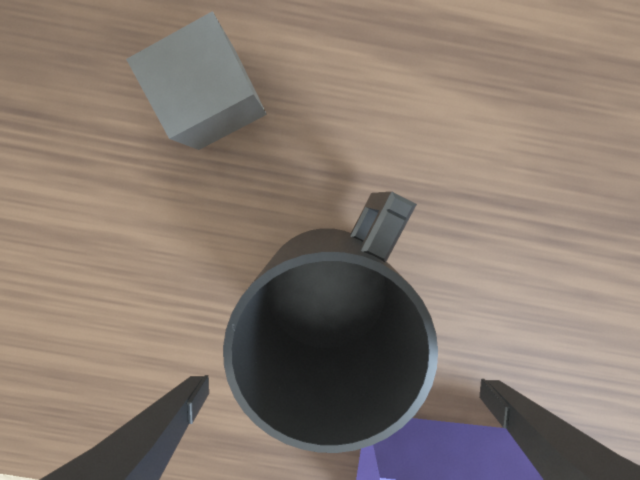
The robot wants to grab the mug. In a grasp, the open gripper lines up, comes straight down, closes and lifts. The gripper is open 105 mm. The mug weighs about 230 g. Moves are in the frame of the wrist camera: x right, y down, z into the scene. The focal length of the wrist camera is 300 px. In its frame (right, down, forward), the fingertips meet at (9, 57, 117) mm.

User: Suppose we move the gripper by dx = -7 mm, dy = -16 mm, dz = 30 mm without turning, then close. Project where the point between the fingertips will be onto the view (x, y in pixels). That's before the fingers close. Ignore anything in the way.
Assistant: (325, 323)

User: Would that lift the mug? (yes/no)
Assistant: yes

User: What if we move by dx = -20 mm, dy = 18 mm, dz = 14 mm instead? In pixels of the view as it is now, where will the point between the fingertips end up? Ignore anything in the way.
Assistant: (295, 413)

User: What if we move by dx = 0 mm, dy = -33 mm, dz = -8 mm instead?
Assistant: (346, 304)

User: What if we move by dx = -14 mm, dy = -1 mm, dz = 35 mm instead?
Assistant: (310, 350)
